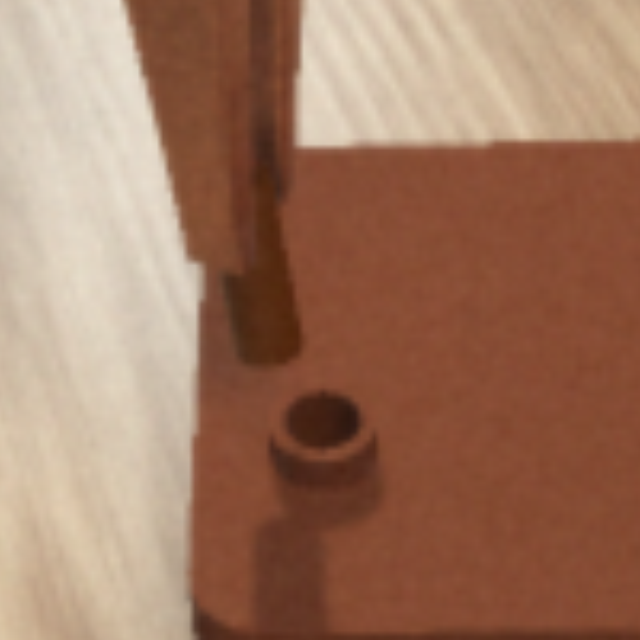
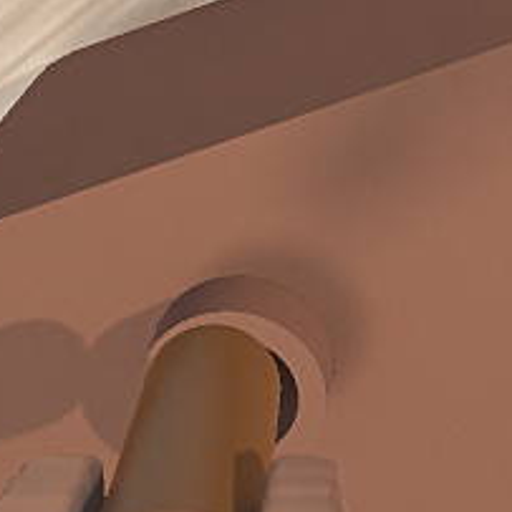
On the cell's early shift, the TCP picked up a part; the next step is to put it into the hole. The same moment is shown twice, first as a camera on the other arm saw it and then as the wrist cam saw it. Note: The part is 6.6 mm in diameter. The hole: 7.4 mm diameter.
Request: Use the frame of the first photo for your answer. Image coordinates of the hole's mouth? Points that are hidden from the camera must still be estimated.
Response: (322, 420)
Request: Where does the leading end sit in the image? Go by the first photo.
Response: (269, 346)
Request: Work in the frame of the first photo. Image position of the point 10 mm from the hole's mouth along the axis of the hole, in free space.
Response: (319, 348)
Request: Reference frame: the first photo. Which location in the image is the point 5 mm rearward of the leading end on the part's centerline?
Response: (261, 304)
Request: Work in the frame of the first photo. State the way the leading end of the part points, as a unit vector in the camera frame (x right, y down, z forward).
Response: [0.17, 0.82, 0.55]
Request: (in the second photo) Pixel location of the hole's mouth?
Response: (231, 397)
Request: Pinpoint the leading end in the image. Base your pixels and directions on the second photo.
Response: (213, 389)
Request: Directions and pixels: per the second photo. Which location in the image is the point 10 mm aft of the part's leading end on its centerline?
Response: (192, 481)
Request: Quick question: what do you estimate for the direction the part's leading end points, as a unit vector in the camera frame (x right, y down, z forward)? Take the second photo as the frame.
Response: [-0.08, -0.09, 0.99]
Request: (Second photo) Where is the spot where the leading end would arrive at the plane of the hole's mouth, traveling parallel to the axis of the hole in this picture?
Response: (238, 310)
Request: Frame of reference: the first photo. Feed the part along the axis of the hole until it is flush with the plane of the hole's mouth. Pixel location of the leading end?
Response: (273, 402)
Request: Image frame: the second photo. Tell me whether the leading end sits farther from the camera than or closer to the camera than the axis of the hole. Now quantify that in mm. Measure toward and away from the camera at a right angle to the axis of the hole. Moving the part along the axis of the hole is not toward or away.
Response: 5 mm closer
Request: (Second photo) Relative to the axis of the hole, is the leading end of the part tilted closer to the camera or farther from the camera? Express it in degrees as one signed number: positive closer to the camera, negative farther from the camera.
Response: -10
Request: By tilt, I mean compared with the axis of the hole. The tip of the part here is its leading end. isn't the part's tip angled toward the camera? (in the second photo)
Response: no
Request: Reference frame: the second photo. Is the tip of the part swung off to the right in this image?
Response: No.
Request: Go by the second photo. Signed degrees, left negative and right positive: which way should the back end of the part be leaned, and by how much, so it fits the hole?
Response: -2°
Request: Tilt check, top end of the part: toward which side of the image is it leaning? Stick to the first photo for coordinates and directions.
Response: Left
